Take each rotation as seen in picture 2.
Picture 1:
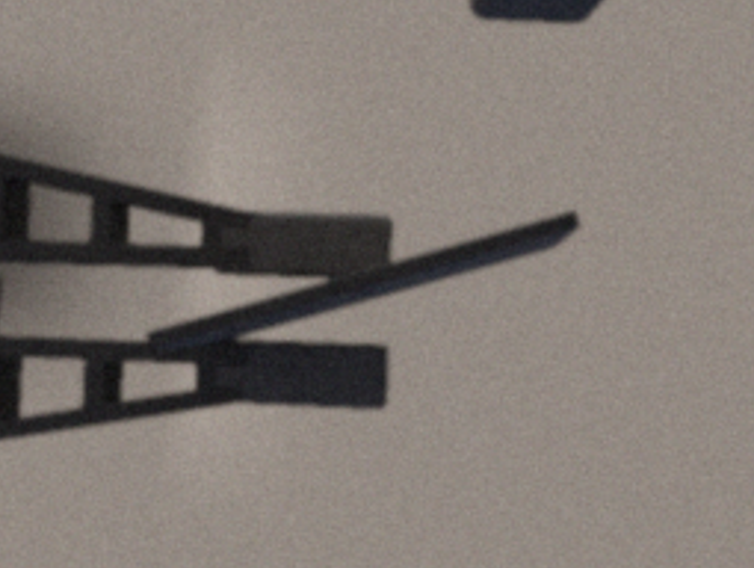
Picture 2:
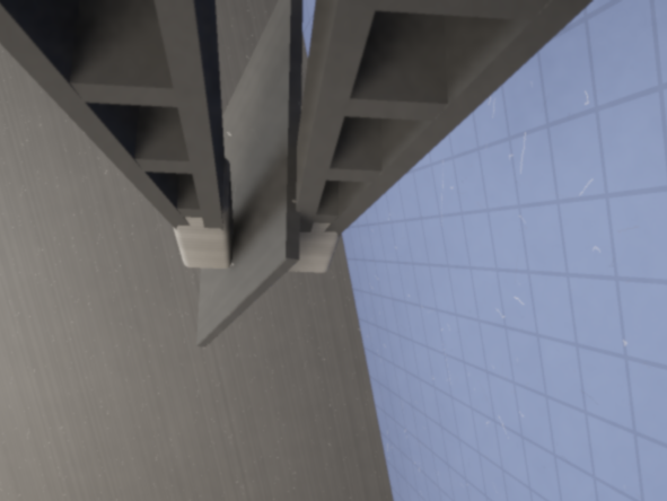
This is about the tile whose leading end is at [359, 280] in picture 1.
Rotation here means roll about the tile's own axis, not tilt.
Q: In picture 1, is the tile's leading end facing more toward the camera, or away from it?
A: Toward
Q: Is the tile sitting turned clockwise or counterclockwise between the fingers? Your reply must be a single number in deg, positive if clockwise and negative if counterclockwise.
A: 18
